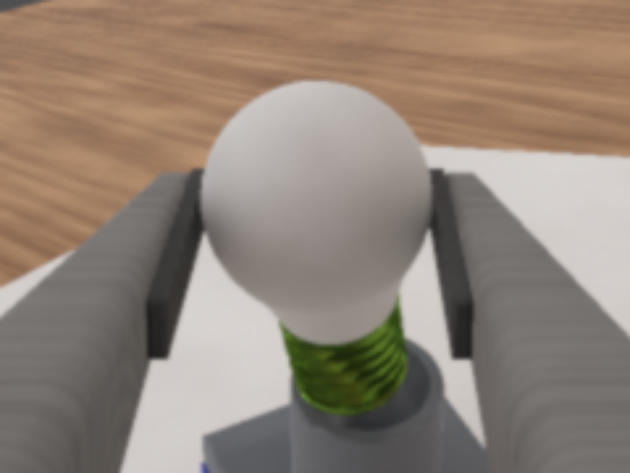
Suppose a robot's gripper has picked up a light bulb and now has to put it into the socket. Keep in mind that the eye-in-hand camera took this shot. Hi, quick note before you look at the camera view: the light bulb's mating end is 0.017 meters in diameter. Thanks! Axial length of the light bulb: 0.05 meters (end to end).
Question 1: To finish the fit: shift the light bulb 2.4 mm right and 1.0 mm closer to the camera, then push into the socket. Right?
No. Tilt the light bulb's tail end 7 deg right and 11 deg farther from the camera, pivoting on its leading end. Then make that move, and push it straight in.
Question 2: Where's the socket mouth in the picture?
[367, 381]
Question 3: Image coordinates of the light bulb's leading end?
[350, 366]
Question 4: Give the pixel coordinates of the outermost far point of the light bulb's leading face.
[349, 321]
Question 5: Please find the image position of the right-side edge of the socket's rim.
[430, 382]
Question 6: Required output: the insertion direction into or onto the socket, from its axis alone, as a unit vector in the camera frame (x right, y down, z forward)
[0.00, 0.90, 0.44]
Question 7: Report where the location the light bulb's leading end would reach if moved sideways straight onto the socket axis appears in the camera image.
[367, 371]
